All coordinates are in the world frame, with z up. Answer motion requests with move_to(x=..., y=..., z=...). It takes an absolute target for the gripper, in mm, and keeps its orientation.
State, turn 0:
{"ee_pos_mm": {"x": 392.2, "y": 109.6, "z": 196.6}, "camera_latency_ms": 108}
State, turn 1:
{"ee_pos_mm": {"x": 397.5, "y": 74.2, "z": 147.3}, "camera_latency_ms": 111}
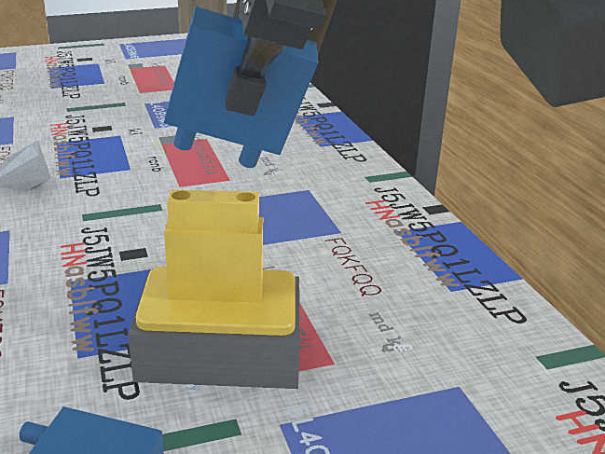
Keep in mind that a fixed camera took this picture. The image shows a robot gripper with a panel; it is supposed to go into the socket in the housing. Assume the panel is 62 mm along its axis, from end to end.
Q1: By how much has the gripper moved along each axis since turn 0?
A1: {"x": 5.3, "y": -35.4, "z": -49.3}
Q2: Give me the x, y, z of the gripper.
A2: {"x": 397.5, "y": 74.2, "z": 147.3}
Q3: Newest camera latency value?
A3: 111 ms
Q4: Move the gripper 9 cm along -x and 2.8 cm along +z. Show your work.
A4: Now at {"x": 397.5, "y": 74.2, "z": 147.3}
Move by {"x": -90.0, "y": 0.0, "z": 28.0}
x: 397.5 - 90.0 = 307.5
y: 74.2 + 0.0 = 74.2
z: 147.3 + 28.0 = 175.3
Answer: move_to(x=307.5, y=74.2, z=175.3)
